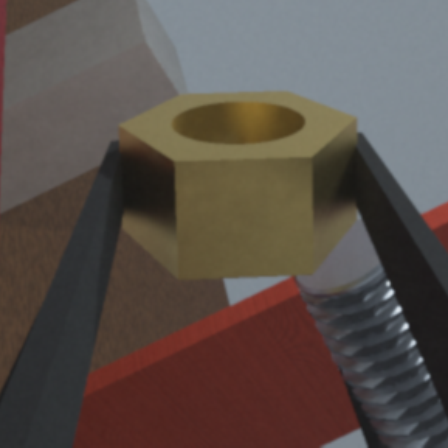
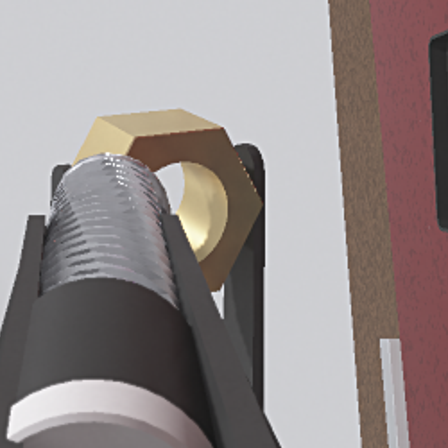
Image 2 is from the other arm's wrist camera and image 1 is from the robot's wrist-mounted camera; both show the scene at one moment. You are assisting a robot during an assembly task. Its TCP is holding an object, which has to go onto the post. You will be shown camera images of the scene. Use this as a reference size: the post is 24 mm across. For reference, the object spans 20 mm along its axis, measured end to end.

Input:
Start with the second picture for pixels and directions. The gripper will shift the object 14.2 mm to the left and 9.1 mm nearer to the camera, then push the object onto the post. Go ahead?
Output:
Not yet. Tilt the object's rear end 25° to the right and 3° further from the camera, pivoting on its leading end. Then make that move, and push it straight on.
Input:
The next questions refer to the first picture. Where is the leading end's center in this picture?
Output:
(240, 225)
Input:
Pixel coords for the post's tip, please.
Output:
(343, 252)
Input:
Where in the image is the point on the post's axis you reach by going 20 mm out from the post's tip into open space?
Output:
(301, 167)
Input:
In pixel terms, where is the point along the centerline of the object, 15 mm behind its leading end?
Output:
(238, 149)
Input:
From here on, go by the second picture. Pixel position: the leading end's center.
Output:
(179, 217)
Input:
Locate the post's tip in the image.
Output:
(110, 208)
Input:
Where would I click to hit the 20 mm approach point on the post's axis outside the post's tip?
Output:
(112, 179)
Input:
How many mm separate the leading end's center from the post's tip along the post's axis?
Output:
18.2 mm
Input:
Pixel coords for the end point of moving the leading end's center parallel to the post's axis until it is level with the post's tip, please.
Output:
(184, 247)
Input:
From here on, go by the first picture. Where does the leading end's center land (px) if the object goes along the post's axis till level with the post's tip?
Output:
(281, 305)
